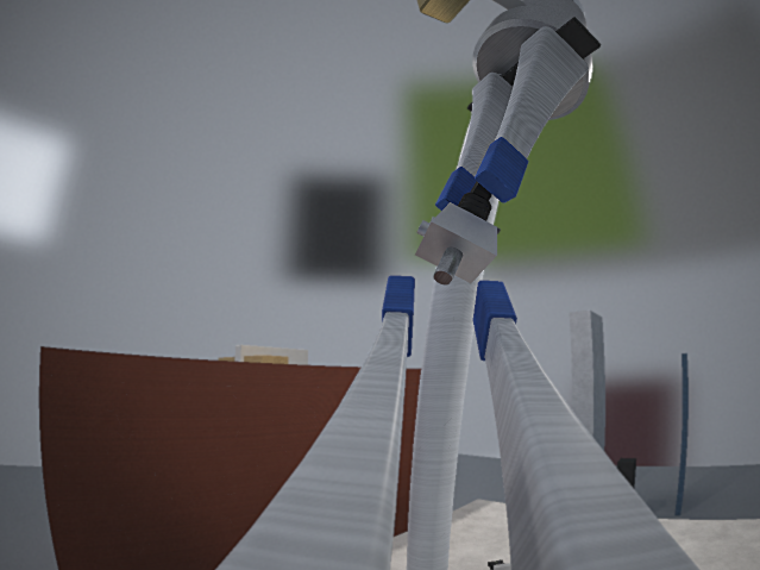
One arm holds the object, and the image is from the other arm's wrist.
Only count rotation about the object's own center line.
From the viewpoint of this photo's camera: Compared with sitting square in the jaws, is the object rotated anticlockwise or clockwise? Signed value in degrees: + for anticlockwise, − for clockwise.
18
